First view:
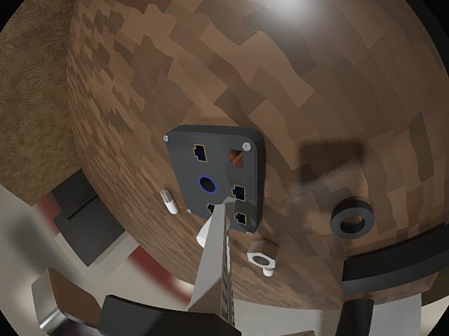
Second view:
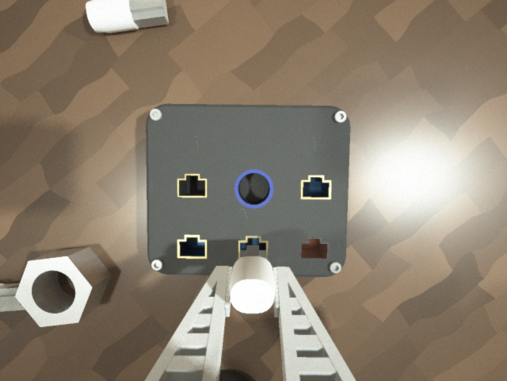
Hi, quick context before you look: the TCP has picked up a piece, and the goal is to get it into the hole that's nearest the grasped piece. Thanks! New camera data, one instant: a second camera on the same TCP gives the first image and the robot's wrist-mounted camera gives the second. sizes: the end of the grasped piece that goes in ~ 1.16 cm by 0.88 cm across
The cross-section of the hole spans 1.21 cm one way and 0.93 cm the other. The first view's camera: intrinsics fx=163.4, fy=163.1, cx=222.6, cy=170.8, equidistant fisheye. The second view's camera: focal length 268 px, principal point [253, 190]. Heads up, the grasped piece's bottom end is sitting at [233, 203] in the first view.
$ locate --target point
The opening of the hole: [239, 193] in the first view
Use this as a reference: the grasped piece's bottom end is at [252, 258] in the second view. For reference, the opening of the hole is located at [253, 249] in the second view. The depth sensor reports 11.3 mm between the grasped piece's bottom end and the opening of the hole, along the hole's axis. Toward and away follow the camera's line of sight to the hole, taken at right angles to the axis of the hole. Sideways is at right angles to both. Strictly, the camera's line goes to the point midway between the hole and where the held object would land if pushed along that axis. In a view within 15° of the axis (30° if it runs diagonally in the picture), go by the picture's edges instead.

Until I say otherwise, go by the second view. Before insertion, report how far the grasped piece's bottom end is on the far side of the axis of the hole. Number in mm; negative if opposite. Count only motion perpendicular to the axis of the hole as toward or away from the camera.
0.2

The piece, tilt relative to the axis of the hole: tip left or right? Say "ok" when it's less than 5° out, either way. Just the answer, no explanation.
ok
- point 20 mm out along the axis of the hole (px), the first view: [226, 212]
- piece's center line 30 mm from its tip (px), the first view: [209, 237]
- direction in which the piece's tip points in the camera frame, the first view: [0.48, -0.51, 0.71]
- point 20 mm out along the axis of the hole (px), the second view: [252, 264]
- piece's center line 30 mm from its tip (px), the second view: [252, 288]
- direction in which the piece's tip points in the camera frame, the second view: [0.00, -0.07, 1.00]
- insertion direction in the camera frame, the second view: [0.01, -0.06, 1.00]
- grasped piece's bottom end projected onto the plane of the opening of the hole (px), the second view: [253, 250]
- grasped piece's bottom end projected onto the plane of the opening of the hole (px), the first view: [240, 193]

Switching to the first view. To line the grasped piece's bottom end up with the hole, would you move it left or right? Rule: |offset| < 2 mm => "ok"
ok

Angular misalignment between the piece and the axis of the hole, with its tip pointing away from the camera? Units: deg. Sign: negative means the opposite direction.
0
